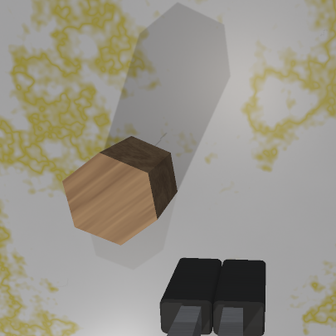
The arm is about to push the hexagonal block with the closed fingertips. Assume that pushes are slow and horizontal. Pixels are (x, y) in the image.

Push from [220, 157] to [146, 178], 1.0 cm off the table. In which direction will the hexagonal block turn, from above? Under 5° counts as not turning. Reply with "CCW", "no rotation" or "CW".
no rotation
